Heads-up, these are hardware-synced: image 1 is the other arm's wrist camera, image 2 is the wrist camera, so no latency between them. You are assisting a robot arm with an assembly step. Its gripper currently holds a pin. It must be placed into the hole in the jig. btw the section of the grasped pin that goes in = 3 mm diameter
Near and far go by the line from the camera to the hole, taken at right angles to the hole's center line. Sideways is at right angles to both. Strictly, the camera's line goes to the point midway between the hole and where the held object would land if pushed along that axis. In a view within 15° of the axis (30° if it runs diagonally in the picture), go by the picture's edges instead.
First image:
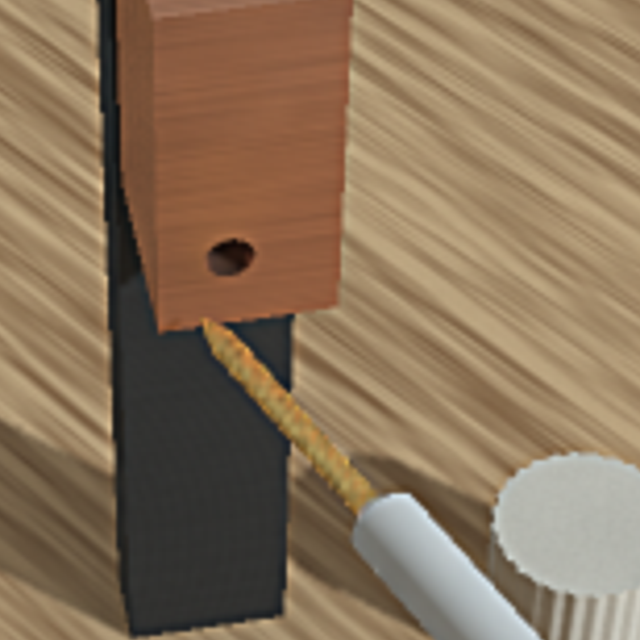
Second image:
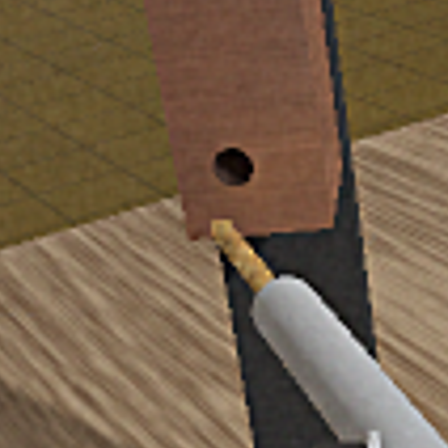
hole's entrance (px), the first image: (229, 257)
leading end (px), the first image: (201, 318)
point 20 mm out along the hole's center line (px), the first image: (266, 394)
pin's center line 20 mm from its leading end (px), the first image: (303, 432)
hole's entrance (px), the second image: (233, 167)
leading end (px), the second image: (213, 220)
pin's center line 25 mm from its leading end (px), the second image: (262, 281)
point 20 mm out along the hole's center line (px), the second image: (214, 224)
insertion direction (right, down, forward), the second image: [0.00, -0.49, 0.87]
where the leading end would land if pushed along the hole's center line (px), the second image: (215, 214)
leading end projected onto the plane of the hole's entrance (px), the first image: (197, 304)

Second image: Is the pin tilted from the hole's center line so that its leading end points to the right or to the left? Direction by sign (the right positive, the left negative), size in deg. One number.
-18

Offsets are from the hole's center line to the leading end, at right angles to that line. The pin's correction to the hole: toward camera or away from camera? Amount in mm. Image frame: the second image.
Toward camera, 7.4 mm.

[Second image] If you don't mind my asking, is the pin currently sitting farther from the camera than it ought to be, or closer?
farther

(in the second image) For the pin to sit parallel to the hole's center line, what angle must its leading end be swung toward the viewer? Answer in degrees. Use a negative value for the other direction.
11

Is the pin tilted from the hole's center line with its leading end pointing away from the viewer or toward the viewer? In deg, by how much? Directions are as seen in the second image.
11 degrees away

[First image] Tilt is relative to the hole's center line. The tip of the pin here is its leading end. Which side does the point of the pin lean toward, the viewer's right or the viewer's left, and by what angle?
The viewer's left, 21°
